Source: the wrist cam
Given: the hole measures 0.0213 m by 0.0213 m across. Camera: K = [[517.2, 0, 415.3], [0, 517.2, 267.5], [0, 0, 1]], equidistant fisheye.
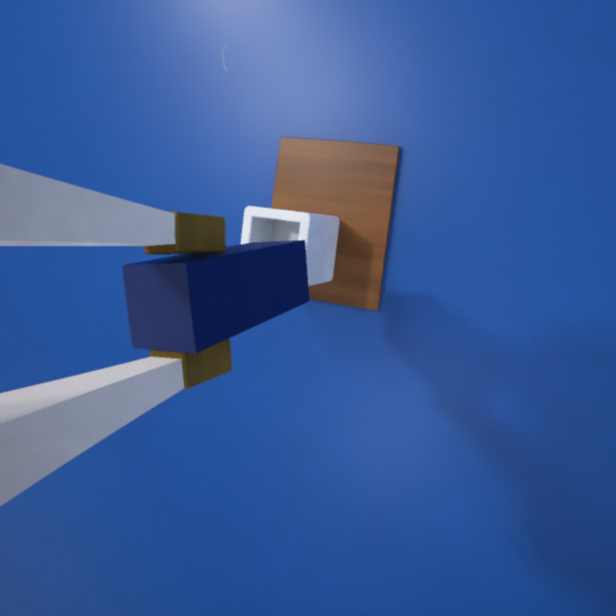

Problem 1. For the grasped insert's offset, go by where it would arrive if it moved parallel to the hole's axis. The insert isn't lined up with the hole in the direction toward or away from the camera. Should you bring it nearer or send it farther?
Farther

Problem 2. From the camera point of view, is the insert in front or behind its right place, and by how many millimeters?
In front, 15.6 mm

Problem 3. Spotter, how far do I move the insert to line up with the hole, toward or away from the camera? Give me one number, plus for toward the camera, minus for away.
-15.6 mm

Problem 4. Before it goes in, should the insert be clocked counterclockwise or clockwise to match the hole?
clockwise

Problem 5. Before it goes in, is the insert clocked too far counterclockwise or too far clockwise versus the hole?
counterclockwise

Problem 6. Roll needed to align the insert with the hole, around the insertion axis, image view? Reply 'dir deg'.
cw 10

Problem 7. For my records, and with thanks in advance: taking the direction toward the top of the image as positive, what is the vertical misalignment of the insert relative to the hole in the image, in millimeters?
-9.2 mm

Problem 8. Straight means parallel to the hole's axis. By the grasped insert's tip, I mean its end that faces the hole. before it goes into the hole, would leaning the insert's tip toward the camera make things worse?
yes

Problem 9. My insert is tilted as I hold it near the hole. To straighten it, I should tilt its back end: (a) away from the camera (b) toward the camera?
b

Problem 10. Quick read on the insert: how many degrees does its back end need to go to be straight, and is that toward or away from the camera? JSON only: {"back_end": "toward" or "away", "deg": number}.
{"back_end": "toward", "deg": 2}

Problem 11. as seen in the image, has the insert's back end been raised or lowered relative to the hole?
it's been lowered.

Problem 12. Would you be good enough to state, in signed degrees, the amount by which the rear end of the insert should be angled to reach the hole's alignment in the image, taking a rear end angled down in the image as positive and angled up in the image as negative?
-4°

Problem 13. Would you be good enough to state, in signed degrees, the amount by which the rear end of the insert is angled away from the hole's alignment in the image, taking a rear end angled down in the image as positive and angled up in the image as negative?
+4°
